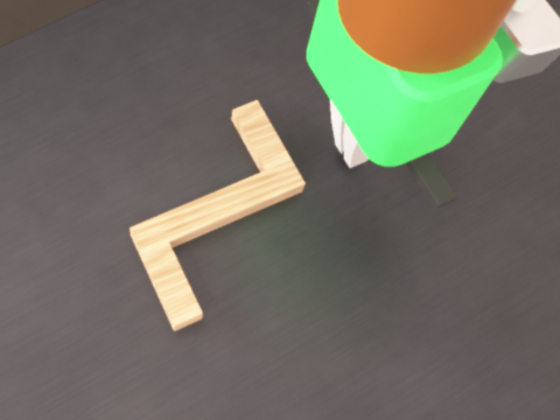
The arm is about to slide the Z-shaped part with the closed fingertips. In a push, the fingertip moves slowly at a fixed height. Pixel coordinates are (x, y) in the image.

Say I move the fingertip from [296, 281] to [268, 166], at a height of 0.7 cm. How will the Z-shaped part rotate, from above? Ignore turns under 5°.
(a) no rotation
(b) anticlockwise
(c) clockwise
b
